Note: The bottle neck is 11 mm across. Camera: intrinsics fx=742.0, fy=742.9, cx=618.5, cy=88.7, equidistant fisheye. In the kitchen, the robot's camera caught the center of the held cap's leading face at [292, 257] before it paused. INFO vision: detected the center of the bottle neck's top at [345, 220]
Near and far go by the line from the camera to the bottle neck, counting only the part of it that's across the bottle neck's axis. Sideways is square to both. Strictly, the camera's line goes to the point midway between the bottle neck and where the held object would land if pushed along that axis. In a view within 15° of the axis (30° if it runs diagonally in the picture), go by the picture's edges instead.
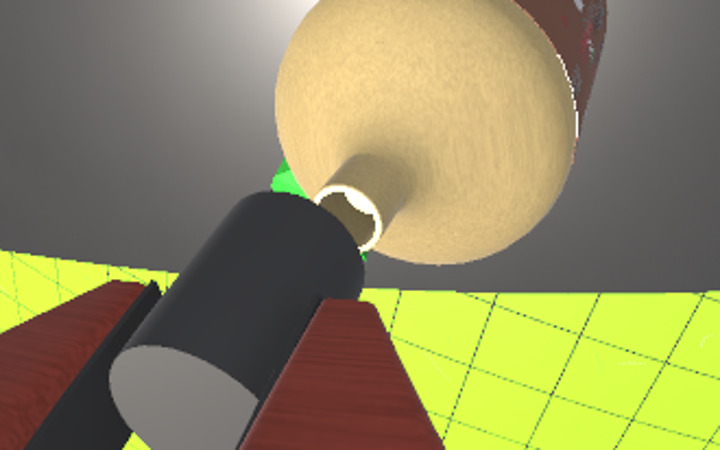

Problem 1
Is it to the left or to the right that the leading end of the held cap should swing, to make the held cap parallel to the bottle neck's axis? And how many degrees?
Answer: 4° right
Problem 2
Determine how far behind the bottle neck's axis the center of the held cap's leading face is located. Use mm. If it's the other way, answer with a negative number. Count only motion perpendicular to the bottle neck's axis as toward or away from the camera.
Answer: -12
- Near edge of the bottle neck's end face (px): [365, 195]
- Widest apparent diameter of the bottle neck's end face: 78 px
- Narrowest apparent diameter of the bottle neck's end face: 60 px
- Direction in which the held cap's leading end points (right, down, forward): [-0.02, -0.37, 0.93]
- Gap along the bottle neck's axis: 26 mm
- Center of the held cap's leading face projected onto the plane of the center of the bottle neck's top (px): [375, 154]
